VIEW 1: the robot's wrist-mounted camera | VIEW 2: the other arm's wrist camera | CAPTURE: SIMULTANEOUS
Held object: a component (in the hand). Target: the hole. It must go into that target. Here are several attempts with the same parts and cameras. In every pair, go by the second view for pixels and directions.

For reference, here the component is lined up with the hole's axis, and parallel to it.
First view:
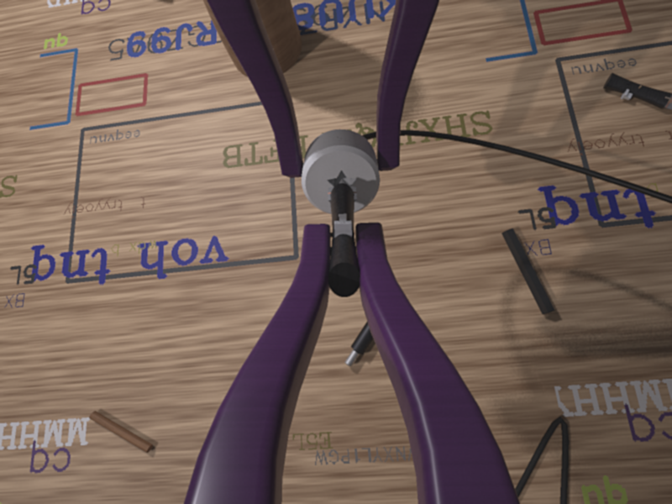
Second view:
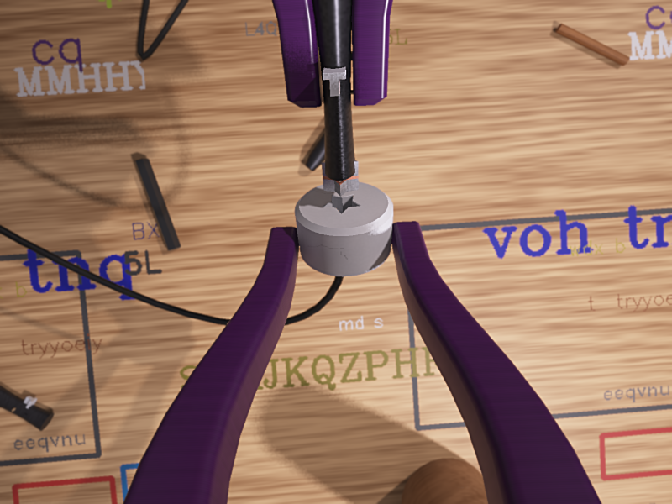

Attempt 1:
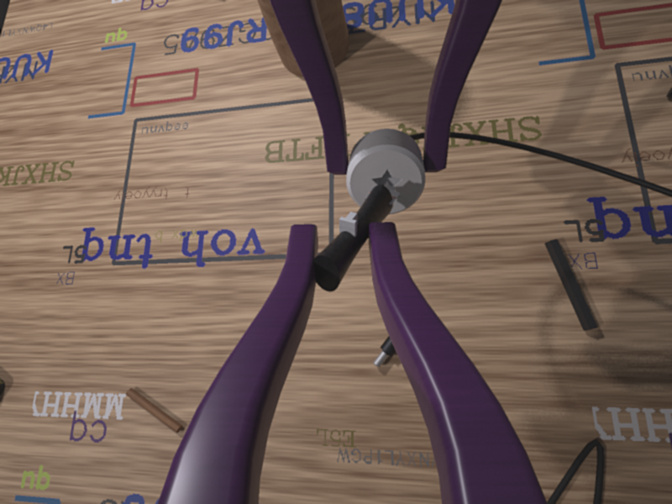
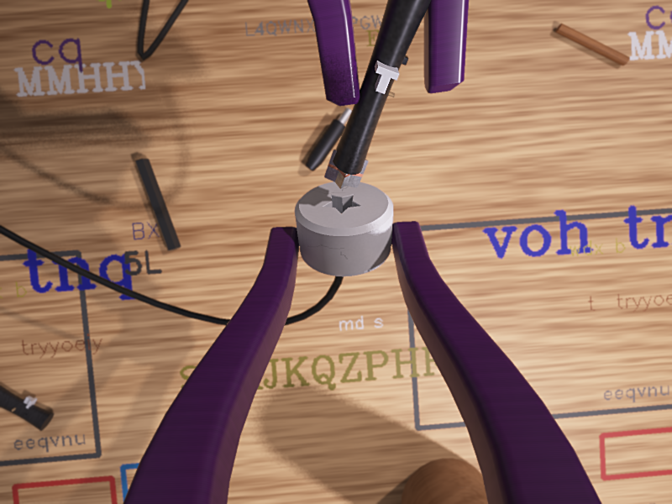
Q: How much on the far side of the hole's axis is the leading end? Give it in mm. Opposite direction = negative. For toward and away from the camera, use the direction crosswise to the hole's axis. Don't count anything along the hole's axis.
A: 0.0
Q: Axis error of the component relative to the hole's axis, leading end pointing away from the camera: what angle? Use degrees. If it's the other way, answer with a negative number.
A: 1.7
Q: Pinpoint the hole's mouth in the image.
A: (341, 202)
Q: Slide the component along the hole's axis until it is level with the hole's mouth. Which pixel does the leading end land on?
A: (341, 202)
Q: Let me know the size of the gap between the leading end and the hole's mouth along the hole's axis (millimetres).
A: 7.3 mm

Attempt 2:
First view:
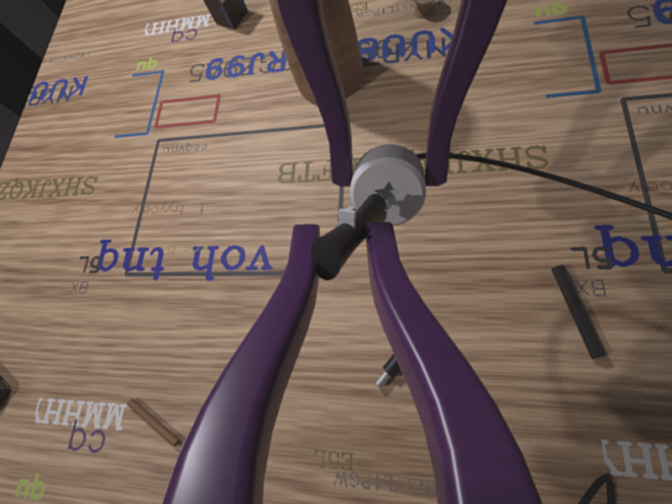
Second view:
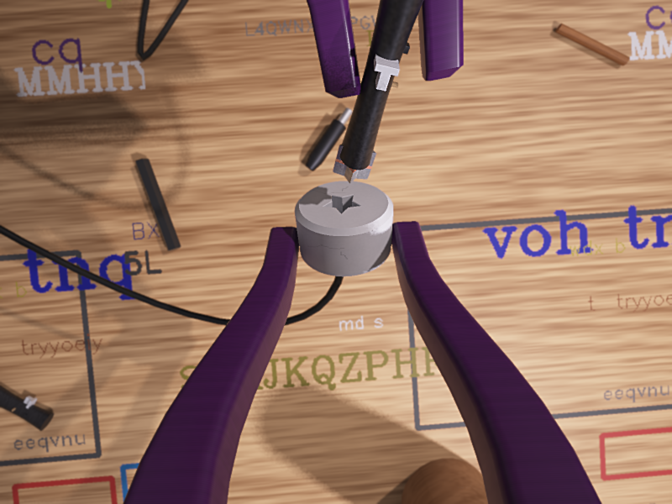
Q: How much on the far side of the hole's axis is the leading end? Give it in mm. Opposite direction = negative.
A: -0.2
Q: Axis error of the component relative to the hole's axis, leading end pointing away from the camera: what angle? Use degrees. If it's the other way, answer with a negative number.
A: 9.5
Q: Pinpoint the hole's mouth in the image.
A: (341, 202)
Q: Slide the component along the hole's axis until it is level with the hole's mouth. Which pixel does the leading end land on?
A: (350, 202)
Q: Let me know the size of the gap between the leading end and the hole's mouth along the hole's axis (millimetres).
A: 9.6 mm

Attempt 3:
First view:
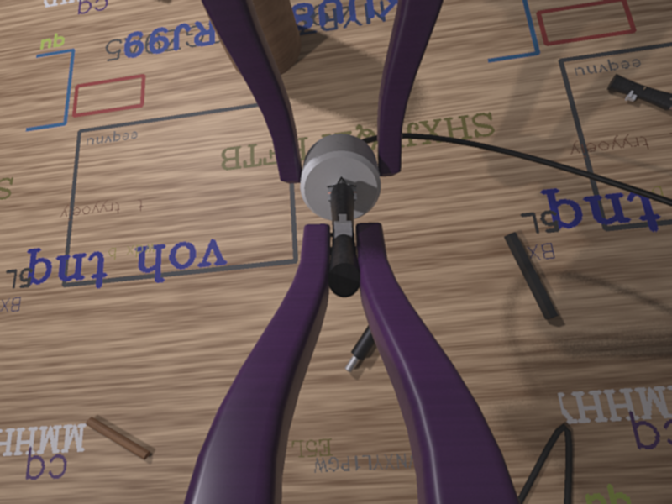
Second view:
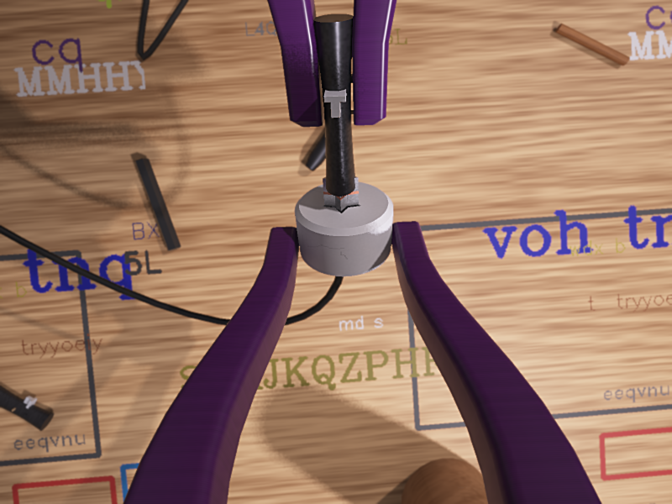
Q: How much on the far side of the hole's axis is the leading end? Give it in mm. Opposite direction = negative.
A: 0.0
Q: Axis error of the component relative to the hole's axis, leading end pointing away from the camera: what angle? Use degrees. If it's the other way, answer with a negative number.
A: -0.2
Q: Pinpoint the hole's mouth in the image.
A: (341, 202)
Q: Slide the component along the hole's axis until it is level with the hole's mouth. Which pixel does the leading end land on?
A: (341, 202)
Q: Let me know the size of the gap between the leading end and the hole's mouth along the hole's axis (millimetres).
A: 0.2 mm

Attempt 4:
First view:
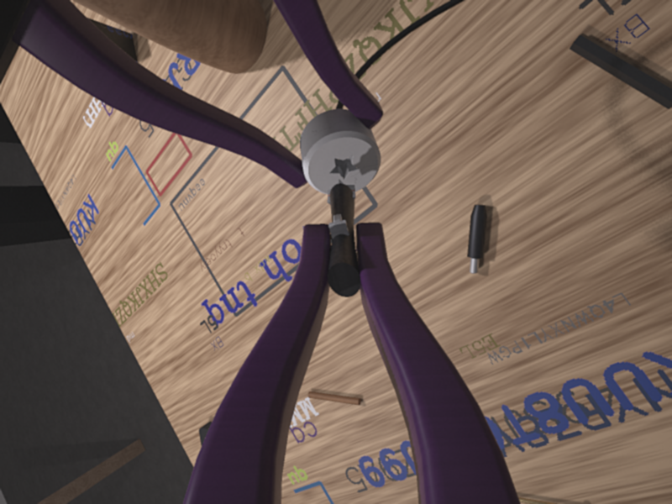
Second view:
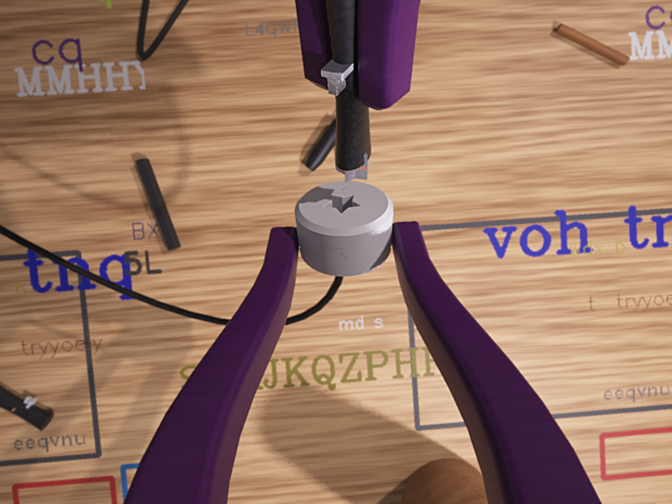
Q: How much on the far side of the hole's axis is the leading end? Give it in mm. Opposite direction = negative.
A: 0.8
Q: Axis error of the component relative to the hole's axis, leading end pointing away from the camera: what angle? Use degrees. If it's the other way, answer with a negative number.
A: 14.1
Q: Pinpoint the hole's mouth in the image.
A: (341, 202)
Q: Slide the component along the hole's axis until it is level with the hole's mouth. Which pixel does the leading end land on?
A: (354, 200)
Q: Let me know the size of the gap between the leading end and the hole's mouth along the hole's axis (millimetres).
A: 9.3 mm

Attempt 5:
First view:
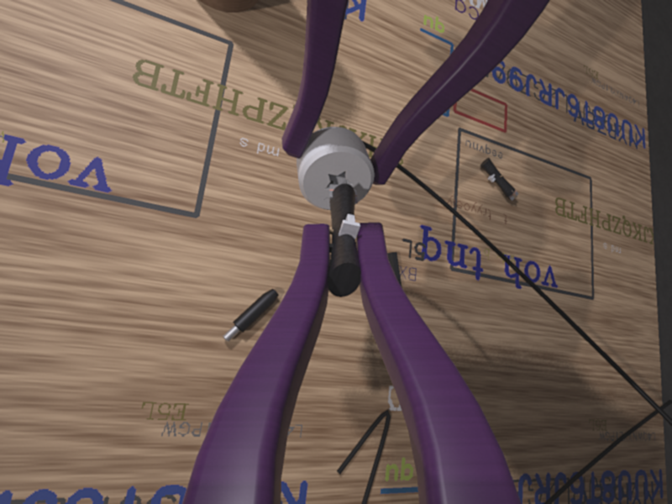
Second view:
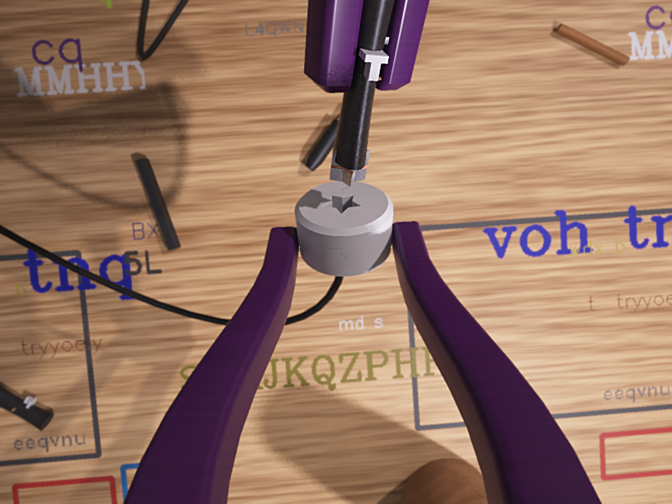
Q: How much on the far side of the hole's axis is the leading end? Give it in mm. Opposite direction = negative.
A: -2.6
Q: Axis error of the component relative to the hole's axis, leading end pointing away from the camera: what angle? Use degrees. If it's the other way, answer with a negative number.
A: 1.5
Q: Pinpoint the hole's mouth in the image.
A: (341, 202)
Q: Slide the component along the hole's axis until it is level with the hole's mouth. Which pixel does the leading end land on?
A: (346, 207)
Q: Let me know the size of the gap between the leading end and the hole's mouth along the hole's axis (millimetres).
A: 9.5 mm
